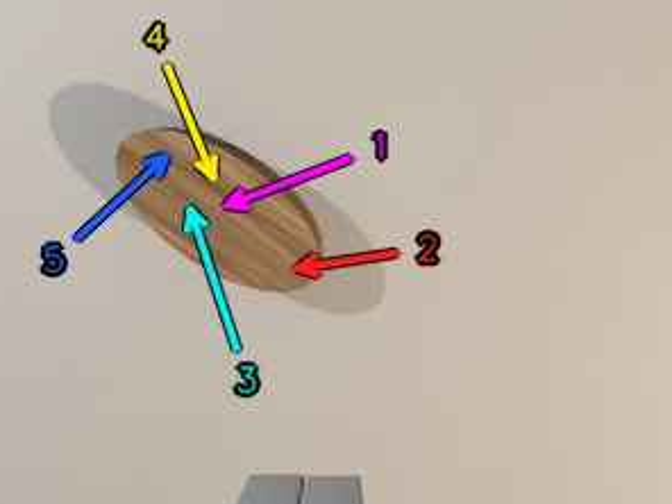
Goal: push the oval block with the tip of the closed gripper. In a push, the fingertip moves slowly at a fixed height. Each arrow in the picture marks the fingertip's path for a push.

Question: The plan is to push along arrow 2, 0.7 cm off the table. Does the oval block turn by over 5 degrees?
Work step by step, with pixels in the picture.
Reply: The push goes from [395, 253] to [298, 268].
In the picture, it goes mostly left.
The center of mass is at [225, 209].
The push's line passes below the center of mass.
Pushing left, below the center of mass, turns it clockwise.
Answer: Yes
